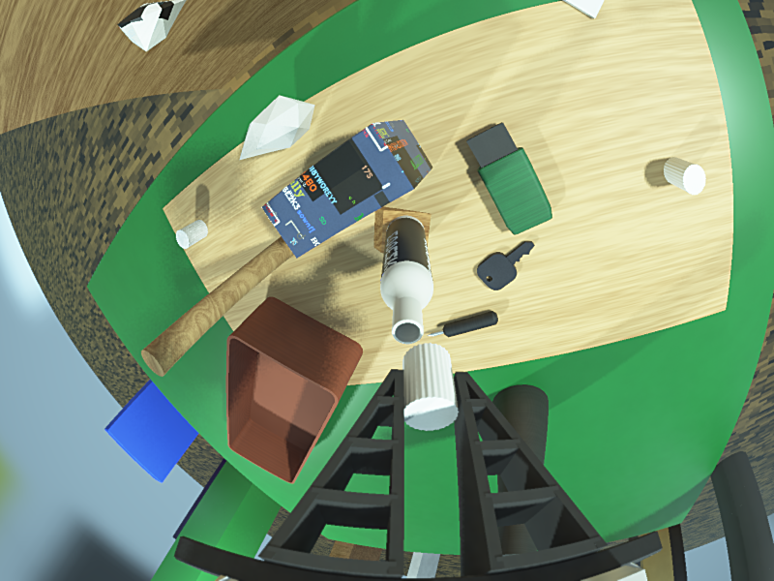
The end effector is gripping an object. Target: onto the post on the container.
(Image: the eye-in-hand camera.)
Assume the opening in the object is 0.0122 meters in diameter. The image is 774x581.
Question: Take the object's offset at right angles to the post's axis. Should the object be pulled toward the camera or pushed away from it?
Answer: pulled

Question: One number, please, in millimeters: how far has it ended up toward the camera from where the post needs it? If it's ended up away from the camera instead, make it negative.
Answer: -4 mm

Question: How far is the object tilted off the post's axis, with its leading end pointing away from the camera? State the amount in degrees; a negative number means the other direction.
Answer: 1

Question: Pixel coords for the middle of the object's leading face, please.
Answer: [426, 361]

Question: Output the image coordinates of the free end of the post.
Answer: [407, 332]

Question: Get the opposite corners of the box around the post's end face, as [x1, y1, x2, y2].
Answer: [391, 320, 423, 344]

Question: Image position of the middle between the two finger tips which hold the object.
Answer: [428, 378]

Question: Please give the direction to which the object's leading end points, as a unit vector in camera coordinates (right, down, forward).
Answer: [0.04, -0.52, 0.86]

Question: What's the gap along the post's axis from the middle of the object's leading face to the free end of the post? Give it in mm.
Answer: 11 mm

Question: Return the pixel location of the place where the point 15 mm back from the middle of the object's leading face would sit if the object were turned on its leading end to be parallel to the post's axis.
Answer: [428, 394]

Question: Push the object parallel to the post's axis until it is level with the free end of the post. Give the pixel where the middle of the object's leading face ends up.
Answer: [425, 340]

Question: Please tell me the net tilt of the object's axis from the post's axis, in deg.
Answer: 1
